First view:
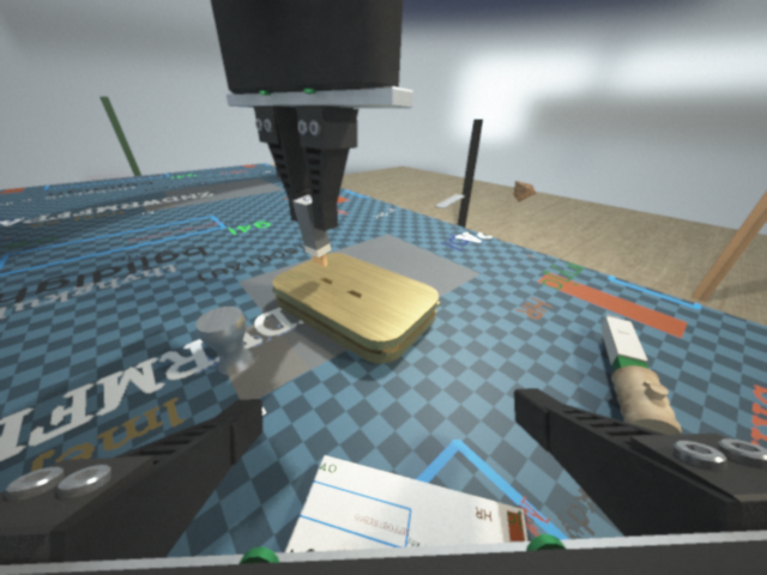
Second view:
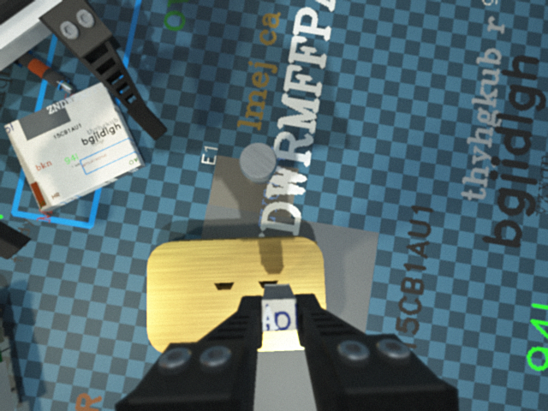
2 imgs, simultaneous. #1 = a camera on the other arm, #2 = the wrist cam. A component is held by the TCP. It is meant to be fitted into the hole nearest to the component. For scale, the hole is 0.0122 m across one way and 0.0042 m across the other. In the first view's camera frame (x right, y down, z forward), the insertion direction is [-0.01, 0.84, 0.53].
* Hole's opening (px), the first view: (326, 280)
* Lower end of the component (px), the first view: (321, 263)
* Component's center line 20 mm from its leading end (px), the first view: (315, 236)
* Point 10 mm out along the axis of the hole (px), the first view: (325, 267)
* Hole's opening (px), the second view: (268, 284)
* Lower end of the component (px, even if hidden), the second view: (276, 291)
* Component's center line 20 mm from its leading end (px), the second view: (277, 300)
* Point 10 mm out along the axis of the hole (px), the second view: (268, 289)
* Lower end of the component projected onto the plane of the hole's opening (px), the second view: (276, 285)
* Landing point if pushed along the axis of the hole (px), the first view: (323, 278)
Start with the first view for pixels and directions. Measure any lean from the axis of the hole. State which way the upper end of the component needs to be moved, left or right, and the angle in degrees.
Right, 5 degrees
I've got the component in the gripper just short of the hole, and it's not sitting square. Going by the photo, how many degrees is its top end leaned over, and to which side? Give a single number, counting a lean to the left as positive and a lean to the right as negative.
5°
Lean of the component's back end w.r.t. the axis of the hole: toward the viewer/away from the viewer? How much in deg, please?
Toward, 4°
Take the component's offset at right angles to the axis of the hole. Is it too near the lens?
No
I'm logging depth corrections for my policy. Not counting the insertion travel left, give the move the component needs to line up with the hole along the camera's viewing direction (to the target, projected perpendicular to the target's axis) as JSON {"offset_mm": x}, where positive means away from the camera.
{"offset_mm": -4.2}
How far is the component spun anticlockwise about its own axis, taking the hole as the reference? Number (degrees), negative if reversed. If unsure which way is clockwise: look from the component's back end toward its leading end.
0
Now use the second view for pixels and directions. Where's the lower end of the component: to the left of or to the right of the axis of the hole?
Right
